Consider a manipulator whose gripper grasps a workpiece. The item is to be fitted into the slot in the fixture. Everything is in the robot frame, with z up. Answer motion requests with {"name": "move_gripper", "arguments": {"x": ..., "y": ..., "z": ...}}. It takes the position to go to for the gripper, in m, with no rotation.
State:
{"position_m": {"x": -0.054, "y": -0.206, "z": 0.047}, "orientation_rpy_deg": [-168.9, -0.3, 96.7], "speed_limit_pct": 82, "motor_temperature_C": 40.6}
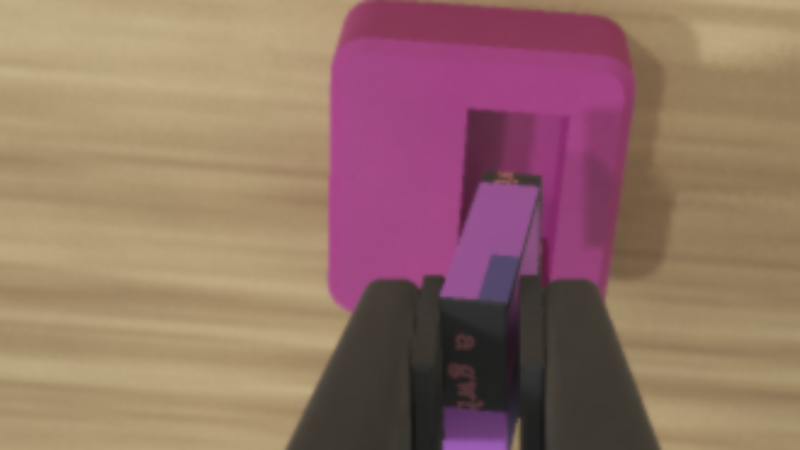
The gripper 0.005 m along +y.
{"name": "move_gripper", "arguments": {"x": -0.054, "y": -0.201, "z": 0.047}}
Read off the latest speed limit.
82%
